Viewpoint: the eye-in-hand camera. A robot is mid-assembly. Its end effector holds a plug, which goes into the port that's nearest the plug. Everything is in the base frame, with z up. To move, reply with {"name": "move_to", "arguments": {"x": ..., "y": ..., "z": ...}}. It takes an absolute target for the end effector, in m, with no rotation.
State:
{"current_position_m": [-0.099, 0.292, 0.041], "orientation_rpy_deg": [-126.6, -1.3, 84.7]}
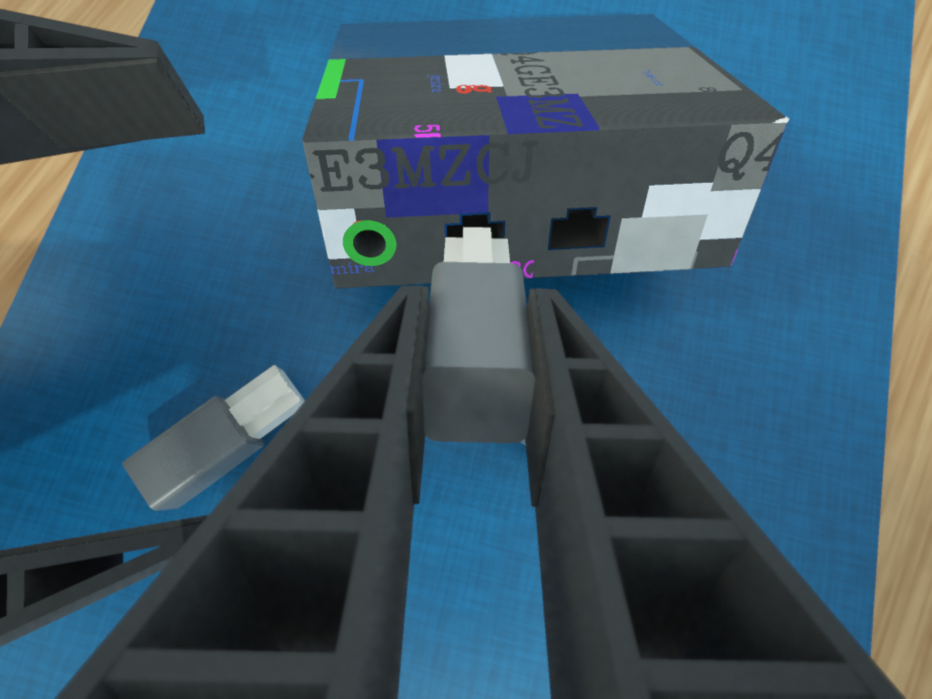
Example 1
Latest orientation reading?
[-126.6, -1.3, 84.7]
